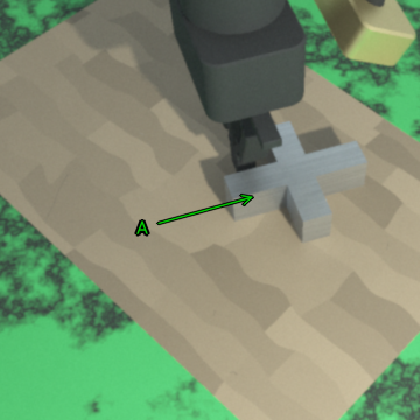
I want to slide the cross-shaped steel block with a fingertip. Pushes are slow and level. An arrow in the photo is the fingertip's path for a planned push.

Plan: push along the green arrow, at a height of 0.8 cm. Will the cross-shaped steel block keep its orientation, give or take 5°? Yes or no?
Yes
